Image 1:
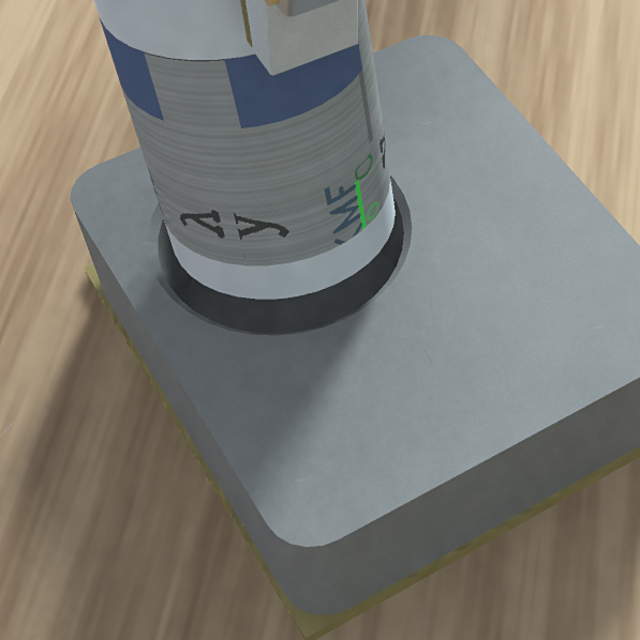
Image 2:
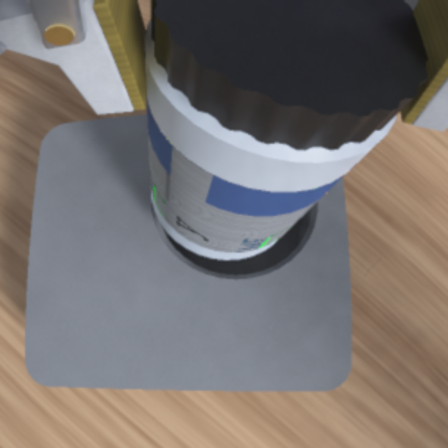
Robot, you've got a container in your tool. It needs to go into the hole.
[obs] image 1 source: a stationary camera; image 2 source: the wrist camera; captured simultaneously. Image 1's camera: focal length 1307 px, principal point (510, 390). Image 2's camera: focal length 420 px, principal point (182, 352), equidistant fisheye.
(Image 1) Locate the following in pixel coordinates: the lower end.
(285, 227)
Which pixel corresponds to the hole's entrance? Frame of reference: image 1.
(280, 229)
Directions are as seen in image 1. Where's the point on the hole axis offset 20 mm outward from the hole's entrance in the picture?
(271, 172)
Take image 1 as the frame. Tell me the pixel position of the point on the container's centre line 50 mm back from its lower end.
(243, 46)
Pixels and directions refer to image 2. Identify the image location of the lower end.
(223, 191)
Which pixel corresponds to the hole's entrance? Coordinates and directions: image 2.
(234, 197)
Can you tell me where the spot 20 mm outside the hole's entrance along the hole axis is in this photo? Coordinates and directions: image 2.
(235, 175)
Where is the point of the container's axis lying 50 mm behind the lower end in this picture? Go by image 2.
(252, 120)
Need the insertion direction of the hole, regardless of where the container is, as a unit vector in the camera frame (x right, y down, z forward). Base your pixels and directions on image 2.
[0.10, 0.02, 0.99]
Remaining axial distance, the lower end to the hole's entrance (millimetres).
5.2 mm
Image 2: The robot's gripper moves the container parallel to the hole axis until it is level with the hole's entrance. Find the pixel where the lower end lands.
(223, 196)
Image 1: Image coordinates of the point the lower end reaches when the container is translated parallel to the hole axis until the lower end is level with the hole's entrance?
(287, 241)
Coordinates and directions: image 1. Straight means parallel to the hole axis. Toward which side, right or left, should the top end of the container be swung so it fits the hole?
right
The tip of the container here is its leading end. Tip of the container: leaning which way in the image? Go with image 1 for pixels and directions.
Right
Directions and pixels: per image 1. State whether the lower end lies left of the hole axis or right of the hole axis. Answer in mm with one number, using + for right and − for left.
1.2
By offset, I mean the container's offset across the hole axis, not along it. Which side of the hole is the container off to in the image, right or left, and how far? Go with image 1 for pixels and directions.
Right, 1.2 mm
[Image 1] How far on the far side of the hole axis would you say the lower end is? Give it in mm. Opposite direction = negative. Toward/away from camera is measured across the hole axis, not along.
-3.9
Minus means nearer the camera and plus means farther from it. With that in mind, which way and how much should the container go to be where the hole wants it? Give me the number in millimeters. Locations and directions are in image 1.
+3.9 mm
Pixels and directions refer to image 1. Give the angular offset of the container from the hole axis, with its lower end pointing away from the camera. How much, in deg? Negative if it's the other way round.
-8
